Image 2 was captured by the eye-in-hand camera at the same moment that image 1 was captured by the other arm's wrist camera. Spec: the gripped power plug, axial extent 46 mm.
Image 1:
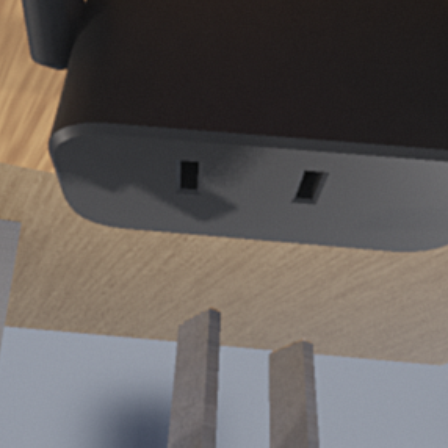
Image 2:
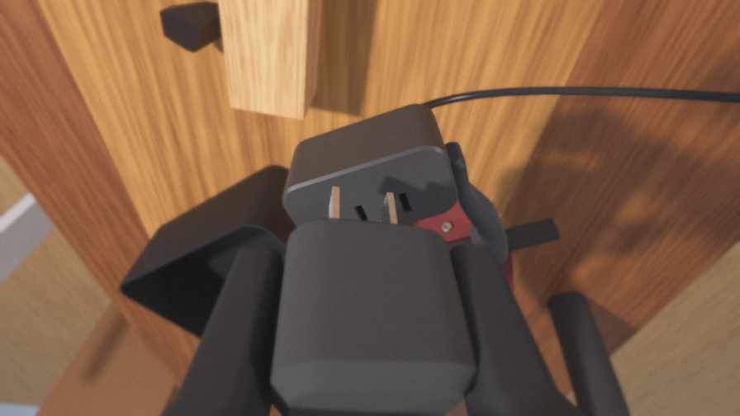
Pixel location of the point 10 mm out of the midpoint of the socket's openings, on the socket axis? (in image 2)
(384, 234)

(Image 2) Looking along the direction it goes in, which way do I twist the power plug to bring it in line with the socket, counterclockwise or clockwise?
Twist it 31° counterclockwise.

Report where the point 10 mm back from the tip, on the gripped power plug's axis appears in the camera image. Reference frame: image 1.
(245, 430)

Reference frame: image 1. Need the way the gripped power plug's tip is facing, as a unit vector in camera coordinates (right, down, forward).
[0.08, -0.72, 0.69]

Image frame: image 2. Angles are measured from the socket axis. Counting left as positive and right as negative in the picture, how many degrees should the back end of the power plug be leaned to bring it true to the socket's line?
2°

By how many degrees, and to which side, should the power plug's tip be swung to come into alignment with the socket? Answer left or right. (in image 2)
2 degrees, right

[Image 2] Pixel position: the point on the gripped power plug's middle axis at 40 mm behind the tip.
(370, 372)

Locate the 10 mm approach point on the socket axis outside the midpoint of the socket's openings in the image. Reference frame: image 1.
(246, 278)

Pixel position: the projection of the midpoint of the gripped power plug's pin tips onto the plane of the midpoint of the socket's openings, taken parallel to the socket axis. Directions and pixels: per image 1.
(248, 237)

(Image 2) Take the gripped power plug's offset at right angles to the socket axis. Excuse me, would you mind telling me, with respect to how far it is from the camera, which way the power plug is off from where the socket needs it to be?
Too near the camera

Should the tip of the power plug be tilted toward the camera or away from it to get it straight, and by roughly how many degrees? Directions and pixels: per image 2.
Away from the camera, 7°

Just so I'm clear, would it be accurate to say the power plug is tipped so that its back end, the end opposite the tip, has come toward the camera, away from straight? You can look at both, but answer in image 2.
No

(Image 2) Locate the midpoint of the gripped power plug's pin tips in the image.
(360, 198)

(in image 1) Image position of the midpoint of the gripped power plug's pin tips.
(246, 331)

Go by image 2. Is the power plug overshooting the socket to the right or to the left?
left

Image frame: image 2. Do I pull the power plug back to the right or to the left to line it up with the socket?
right

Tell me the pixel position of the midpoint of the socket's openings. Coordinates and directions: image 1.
(248, 183)

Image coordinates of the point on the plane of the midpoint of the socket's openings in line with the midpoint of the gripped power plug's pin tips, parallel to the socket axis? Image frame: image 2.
(360, 171)

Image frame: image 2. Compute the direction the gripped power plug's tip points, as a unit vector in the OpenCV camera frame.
[-0.06, -0.73, 0.68]

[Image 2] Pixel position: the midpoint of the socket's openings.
(383, 209)

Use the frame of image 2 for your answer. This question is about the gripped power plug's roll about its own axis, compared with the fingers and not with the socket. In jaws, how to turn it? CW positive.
-12°

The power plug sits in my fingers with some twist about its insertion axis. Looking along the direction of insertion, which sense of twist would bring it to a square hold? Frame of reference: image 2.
Counterclockwise
